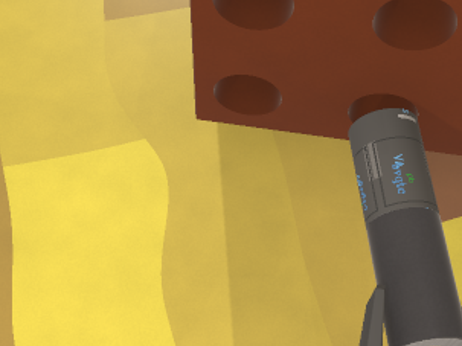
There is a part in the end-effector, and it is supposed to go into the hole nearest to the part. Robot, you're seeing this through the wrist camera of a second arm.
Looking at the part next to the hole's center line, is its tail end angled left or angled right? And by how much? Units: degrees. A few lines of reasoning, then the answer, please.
Tip at (382, 127)
50 mm back along its center line: (414, 279)
If it were straight, that would be at (370, 279)
The difference has a component of 44.6 px right
At about 3.68 px/mm, that's 44.6 / 3.68 = 12.1 mm
Its tail end leans asin(12.1 / 50) = 14° that way, so its tip points left
So: 14° right
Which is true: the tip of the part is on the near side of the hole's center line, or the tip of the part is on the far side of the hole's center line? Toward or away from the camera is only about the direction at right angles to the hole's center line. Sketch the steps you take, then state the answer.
Tip at (382, 127), hole at (382, 114)
Gap along the axis ≈ 6.3 mm
Pushed straight in, it lands at (383, 109)
Its miss has a component of 4.4 px to the near side
Scale that way ≈ 1.85 px/mm
Offset = 4.4 / 1.85 = 2.4 mm
So: Near side
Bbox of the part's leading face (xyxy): [348, 107, 417, 145]
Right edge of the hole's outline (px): (418, 115)
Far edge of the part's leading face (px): (380, 144)
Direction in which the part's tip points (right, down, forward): [-0.10, -0.91, 0.41]
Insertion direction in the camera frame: [0.14, -0.90, 0.40]
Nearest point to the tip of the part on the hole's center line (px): (381, 131)
